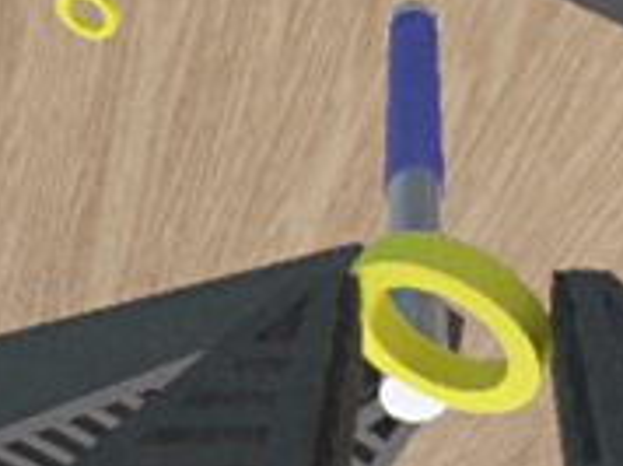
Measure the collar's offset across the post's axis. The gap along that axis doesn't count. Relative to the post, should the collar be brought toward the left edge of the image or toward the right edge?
It should be brought toward the left edge.
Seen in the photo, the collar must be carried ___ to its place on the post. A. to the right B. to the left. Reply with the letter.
B
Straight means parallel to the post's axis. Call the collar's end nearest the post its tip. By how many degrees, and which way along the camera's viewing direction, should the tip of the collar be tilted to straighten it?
15° away from the camera
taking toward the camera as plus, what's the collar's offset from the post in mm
+23 mm
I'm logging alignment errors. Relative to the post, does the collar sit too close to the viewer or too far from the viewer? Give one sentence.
It sits too close to the viewer.
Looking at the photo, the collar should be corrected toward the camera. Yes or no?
No
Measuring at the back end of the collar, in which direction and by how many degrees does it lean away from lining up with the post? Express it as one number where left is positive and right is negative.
+26°
